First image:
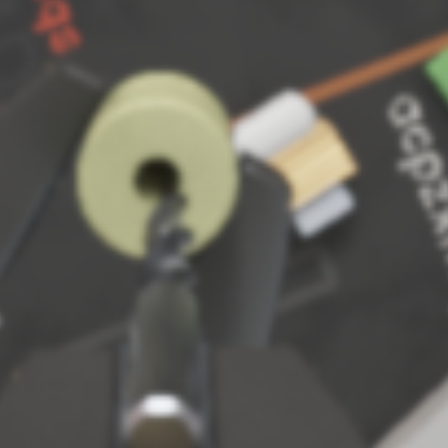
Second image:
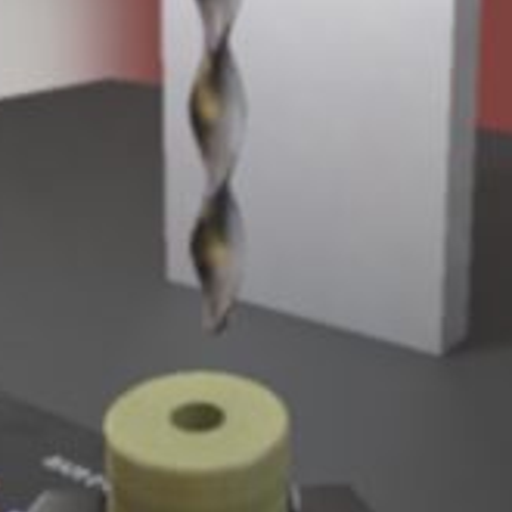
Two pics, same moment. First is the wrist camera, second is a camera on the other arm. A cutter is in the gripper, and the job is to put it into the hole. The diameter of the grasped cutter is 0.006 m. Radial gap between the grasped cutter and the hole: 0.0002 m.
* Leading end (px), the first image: (170, 213)
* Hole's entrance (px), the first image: (157, 180)
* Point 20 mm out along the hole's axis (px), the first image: (154, 220)
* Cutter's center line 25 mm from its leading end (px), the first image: (168, 273)
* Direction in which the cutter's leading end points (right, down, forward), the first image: [-0.03, 0.01, 1.00]
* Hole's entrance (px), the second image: (197, 417)
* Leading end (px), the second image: (217, 322)
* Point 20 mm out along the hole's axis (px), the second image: (196, 248)
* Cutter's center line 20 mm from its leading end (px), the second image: (217, 143)
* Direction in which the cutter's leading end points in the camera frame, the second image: [-0.01, 0.96, 0.27]
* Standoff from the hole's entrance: 11.6 mm
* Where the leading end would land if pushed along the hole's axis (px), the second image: (217, 417)
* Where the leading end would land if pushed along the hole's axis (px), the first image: (171, 190)
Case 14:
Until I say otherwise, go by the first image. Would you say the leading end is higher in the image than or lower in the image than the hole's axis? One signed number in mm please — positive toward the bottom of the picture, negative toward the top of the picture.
1.3
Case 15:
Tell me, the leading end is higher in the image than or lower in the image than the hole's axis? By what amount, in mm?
1.3 mm lower
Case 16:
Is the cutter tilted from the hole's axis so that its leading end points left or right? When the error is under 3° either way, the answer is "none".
none
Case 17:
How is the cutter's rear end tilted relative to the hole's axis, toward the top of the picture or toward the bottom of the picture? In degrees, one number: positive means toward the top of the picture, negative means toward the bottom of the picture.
0
